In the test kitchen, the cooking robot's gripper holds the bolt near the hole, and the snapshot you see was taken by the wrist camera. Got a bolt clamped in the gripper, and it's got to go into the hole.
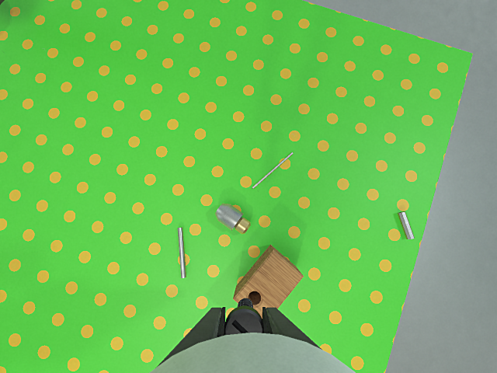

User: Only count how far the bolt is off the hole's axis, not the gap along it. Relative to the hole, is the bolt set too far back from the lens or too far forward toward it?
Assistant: Too far forward toward the lens, 10.1 mm.
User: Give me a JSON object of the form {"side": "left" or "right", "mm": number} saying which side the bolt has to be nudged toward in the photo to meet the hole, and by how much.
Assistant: {"side": "right", "mm": 7.5}
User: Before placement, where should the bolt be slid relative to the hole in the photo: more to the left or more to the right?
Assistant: It should be slid more to the right.
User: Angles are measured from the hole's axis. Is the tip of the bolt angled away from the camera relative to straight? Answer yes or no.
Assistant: yes
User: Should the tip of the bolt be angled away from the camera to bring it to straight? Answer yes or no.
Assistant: no
